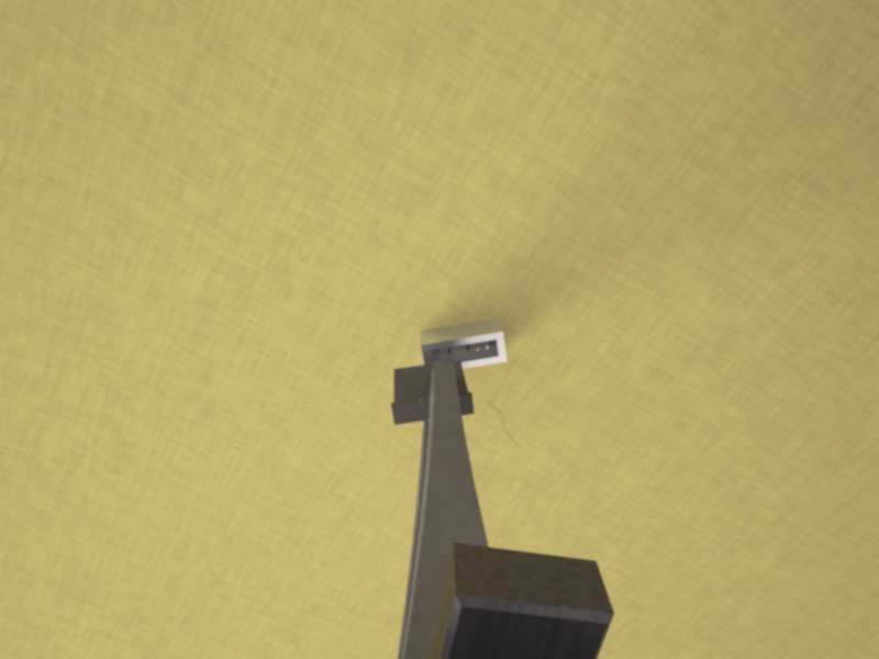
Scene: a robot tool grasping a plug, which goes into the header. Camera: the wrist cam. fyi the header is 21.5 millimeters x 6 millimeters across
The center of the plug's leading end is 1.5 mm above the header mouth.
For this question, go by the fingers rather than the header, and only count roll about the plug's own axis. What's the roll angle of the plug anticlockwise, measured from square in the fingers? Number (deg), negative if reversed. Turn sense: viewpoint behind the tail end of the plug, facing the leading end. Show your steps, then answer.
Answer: Across its leading end, its midline runs from (395, 376) to (461, 367)
Square in the fingers, that would run from (395, 367) to (460, 375)
So it's rolled about 16° anticlockwise
=> 16

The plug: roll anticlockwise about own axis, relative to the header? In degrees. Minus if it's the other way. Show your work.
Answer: Across its leading end, its midline runs from (395, 376) to (461, 367)
Matched to the header, that would run from (395, 377) to (461, 365)
So it's rolled about 3° clockwise
=> -3

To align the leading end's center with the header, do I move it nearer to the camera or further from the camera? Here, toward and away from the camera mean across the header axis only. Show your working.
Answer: Leading end at (428, 371), header at (464, 353)
Gap along the axis ≈ 1.5 mm
Pushed straight in, it lands at (428, 369)
Its miss has a component of 13.8 px further from the camera
Scale that way ≈ 2.86 px/mm
Offset = 13.8 / 2.86 = 4.8 mm
=> Nearer

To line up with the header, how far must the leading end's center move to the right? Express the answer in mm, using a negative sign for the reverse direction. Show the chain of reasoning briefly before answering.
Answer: Leading end at (428, 371), header at (464, 353)
Gap along the axis ≈ 1.5 mm
Pushed straight in, it lands at (428, 369)
Its miss has a component of 36.7 px to the left
Scale that way ≈ 3.16 px/mm
Offset = 36.7 / 3.16 = 11.6 mm
=> 11.6
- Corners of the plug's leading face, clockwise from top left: (394, 368), (460, 359), (462, 374), (396, 383)
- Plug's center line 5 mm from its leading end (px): (429, 379)
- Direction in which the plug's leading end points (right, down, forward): [-0.07, -0.40, 0.92]
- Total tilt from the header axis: 4°
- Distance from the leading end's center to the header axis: 12.6 mm
